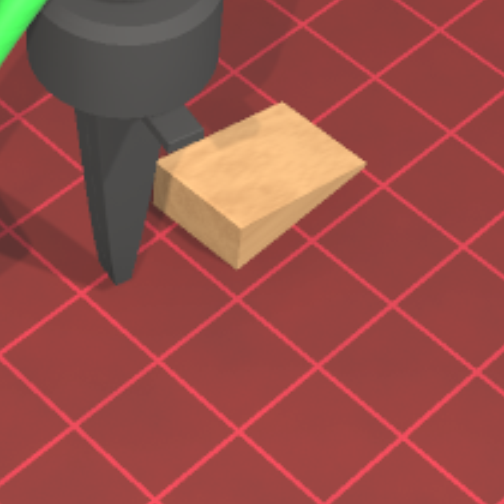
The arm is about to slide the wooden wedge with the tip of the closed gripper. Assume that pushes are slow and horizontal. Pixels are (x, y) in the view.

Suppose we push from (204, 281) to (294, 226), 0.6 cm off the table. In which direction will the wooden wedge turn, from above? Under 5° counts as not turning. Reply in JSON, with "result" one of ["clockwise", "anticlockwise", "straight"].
{"result": "anticlockwise"}
